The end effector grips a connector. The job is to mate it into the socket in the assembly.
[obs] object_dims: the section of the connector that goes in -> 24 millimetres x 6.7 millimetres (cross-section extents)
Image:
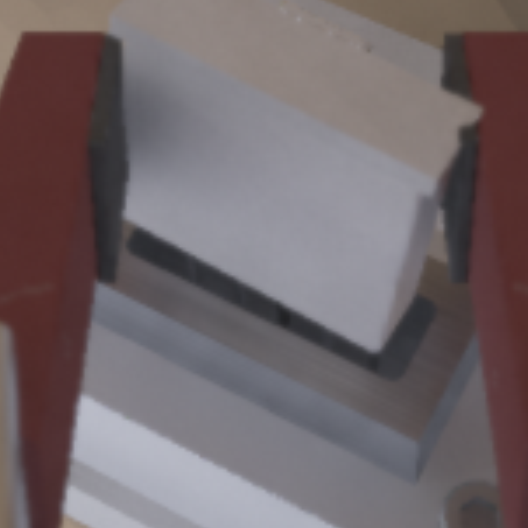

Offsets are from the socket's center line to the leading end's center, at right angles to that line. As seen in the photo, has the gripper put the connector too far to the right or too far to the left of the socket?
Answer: It has put it too far to the left.
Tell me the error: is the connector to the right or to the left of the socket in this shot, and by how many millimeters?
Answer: To the left, 1.0 millimeters
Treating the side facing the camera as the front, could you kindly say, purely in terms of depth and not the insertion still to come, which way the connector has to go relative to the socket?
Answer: Toward the front
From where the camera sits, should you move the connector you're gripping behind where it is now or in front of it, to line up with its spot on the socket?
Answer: In front
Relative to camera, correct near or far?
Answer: Near
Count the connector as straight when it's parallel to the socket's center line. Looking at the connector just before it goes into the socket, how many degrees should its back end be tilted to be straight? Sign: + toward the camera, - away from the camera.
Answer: +8°
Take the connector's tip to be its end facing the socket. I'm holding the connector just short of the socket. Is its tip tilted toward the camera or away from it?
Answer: Toward the camera.
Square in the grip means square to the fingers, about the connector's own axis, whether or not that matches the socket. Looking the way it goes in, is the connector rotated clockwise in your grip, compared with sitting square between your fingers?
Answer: Yes
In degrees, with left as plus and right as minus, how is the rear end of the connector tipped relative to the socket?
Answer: -9°
